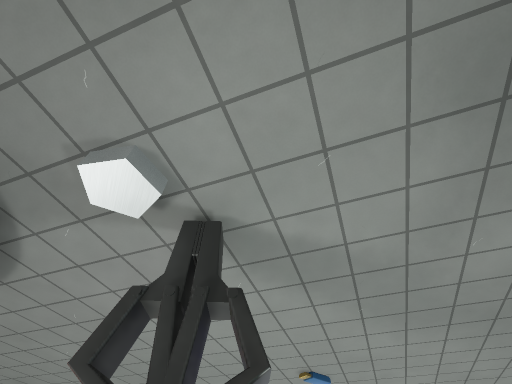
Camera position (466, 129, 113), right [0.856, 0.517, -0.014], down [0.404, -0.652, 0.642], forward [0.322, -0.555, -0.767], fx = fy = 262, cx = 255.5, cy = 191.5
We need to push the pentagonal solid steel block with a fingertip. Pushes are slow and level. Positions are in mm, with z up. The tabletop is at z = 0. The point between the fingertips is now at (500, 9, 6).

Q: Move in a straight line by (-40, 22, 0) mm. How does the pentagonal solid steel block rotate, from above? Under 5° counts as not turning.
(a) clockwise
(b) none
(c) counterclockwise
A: c

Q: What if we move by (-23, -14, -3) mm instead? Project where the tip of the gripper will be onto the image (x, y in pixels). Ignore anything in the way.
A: (162, 226)
